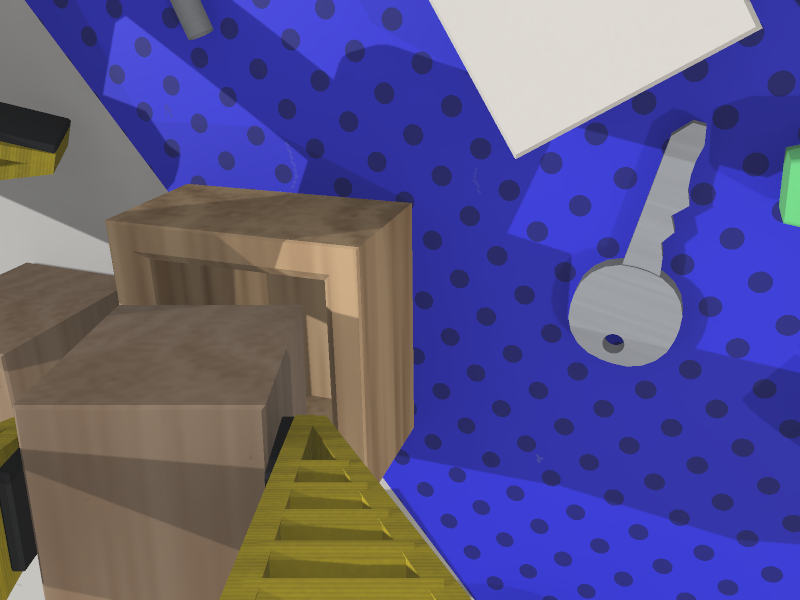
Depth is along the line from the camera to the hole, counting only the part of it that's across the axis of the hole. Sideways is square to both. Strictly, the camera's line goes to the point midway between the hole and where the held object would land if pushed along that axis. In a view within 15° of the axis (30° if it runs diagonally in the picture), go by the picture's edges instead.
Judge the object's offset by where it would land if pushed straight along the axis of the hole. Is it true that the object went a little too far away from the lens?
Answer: Yes
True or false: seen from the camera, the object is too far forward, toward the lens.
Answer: False
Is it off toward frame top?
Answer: No
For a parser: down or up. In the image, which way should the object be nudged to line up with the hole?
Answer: up
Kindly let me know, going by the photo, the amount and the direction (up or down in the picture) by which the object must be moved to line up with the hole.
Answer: Up, 1 mm
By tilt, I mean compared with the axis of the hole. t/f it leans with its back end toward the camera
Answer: true
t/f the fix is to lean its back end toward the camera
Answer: false
